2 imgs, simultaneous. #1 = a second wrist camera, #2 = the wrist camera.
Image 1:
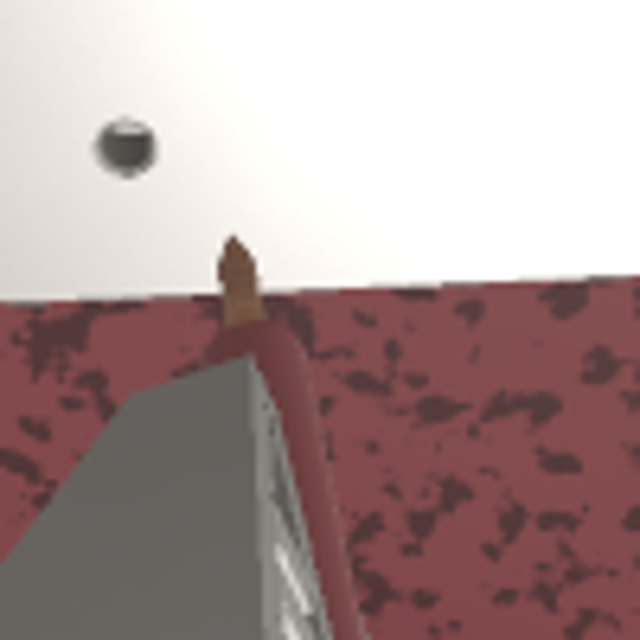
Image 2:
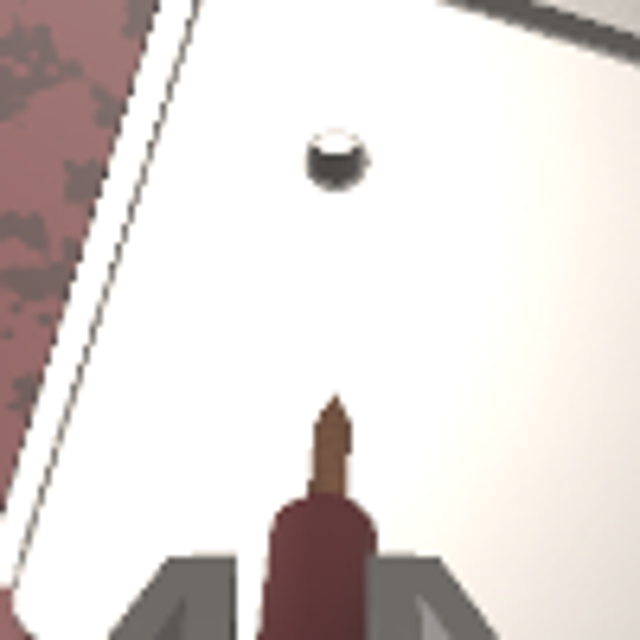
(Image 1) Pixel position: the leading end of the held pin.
x=231, y=237

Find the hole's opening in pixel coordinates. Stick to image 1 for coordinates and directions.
x=125, y=148

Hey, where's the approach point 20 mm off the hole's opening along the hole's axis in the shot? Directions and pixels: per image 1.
x=111, y=271

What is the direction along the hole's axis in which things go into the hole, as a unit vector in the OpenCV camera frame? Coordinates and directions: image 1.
[0.00, -0.48, 0.88]

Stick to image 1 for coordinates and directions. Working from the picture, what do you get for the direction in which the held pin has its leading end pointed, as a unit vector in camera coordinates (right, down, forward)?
[-0.09, -0.50, 0.86]

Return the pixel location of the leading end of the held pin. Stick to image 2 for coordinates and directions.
x=336, y=395

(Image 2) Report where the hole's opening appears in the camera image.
x=336, y=162

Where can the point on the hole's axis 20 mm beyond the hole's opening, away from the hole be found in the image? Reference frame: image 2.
x=339, y=274

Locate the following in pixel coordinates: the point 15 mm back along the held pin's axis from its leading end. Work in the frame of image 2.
x=325, y=520

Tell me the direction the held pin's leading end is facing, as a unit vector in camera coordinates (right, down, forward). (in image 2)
[0.06, -0.54, 0.84]

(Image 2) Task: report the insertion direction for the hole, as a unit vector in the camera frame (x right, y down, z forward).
[0.00, -0.48, 0.88]

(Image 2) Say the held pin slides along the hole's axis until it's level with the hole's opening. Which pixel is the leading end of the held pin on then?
x=333, y=268

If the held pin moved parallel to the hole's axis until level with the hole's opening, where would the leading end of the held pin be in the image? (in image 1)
x=233, y=113

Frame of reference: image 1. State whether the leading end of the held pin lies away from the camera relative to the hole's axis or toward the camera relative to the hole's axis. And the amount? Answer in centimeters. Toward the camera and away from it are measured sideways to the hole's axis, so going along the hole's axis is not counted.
0.37 cm toward

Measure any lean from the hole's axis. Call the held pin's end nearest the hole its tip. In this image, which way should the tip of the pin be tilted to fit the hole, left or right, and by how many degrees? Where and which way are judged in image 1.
Right, 5.1 degrees

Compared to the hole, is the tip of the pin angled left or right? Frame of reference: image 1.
Left.

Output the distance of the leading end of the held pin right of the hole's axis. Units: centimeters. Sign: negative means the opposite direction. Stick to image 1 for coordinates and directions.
0.82

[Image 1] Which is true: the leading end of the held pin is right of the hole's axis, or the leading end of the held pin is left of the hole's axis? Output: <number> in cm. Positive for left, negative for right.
-0.82

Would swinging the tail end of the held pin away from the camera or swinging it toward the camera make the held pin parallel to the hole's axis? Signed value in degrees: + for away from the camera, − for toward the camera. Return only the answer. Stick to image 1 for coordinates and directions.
-1.2
